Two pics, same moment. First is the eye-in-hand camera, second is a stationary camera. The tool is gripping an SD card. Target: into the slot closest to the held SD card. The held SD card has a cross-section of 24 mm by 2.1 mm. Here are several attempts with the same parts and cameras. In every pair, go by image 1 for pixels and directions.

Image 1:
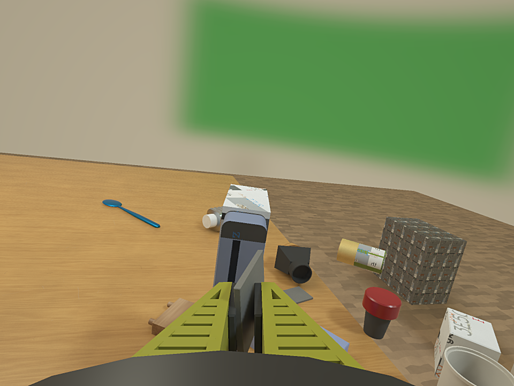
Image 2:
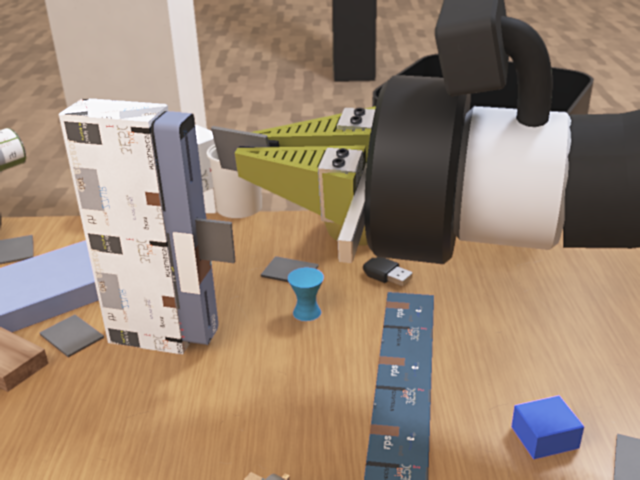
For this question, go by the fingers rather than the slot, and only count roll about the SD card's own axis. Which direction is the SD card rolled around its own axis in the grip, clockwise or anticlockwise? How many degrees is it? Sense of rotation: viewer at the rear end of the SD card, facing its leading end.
anticlockwise, 2 deg

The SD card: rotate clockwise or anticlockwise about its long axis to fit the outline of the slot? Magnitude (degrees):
clockwise, 11 deg
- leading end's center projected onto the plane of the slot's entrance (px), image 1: (261, 266)
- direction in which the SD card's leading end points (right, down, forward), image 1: [0.23, -0.17, 0.96]

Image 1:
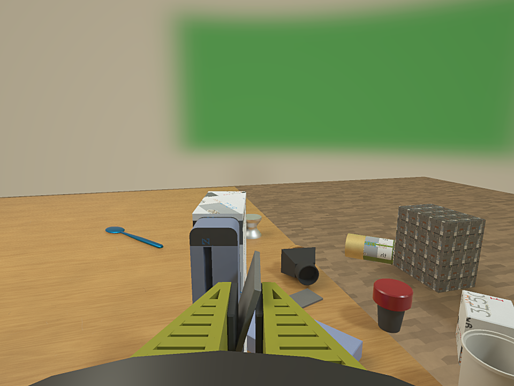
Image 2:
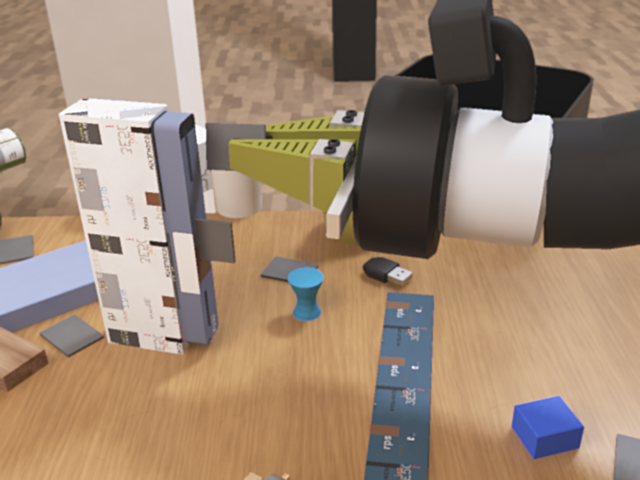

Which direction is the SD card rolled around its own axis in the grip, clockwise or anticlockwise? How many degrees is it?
clockwise, 17 deg

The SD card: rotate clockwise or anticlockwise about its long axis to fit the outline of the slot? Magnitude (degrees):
anticlockwise, 17 deg
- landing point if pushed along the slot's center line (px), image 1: (248, 275)
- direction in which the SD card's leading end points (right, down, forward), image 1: [0.00, -0.16, 0.99]
